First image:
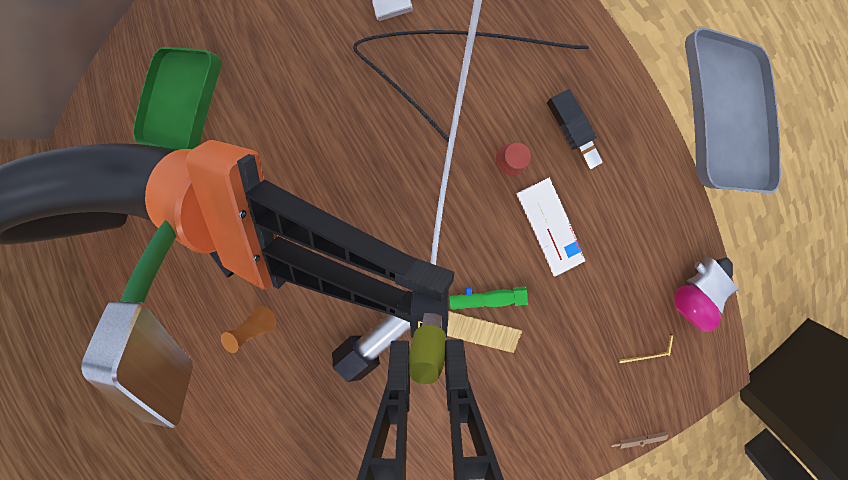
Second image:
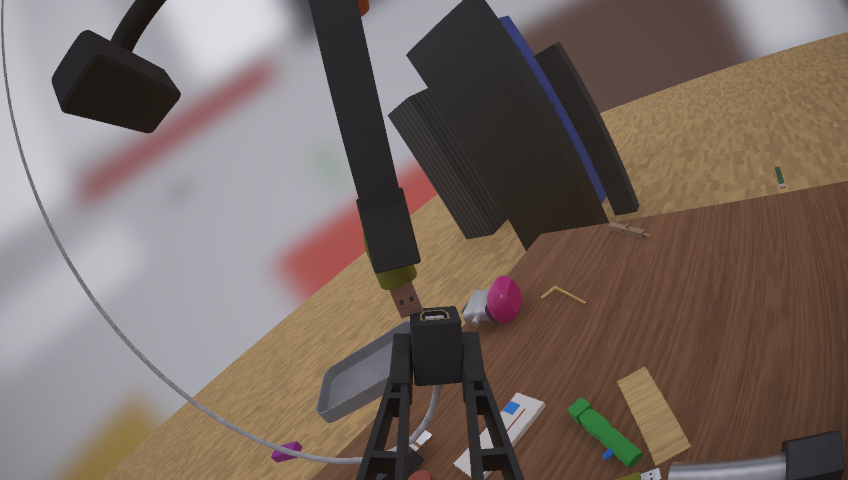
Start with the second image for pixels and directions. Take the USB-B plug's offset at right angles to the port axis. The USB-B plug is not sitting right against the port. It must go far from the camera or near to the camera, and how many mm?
Near to the camera, by 1.7 mm.
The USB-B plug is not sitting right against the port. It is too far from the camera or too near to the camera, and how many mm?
Too far from the camera, by 1.7 mm.
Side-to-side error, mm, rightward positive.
-7.7 mm
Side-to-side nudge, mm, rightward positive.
7.7 mm
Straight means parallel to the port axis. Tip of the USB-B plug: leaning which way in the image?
Right
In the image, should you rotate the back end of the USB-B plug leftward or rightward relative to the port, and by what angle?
Rightward, 16.8°
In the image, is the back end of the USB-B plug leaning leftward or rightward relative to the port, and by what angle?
Leftward, 16.8°
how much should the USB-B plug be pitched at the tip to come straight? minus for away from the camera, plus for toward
+4.3°
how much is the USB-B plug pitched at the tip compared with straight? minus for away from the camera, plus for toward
-4.3°
